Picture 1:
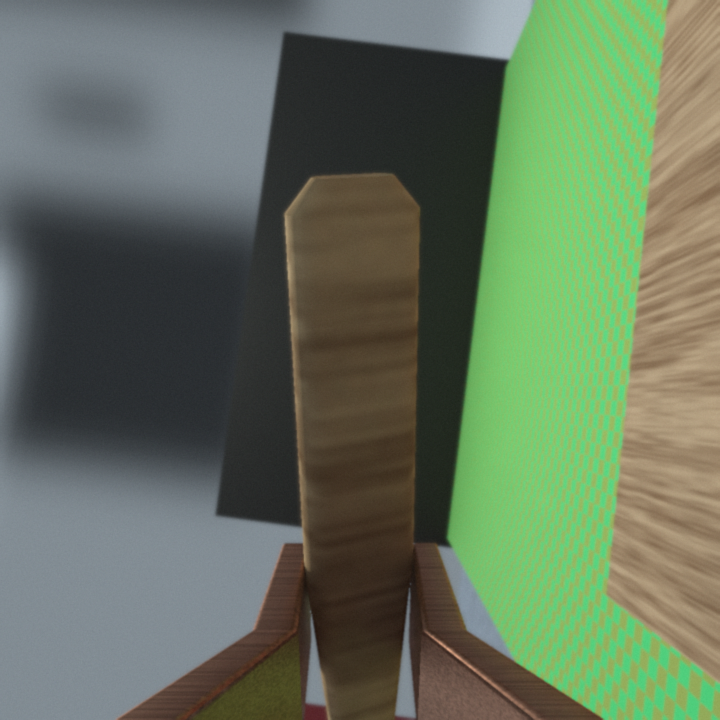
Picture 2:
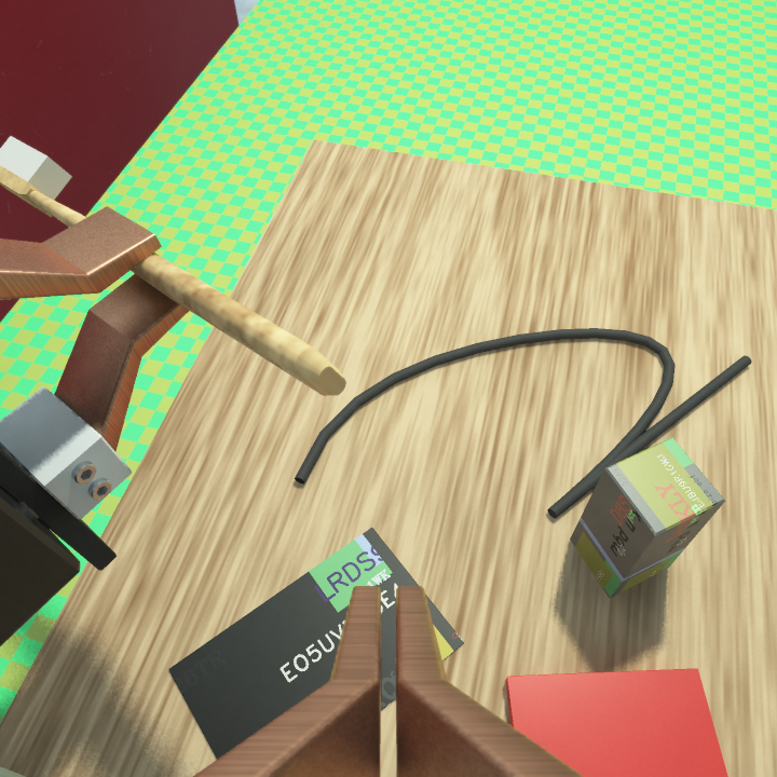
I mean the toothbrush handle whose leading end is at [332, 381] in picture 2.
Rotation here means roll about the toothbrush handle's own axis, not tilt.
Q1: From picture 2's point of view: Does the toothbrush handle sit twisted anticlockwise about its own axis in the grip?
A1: yes
